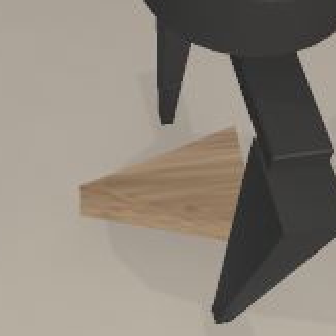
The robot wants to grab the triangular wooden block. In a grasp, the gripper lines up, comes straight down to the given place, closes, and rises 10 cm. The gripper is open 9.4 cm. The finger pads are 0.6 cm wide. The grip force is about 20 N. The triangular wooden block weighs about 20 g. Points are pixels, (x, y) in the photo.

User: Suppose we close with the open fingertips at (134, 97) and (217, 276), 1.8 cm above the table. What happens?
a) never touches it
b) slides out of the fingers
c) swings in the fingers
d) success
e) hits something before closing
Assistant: d
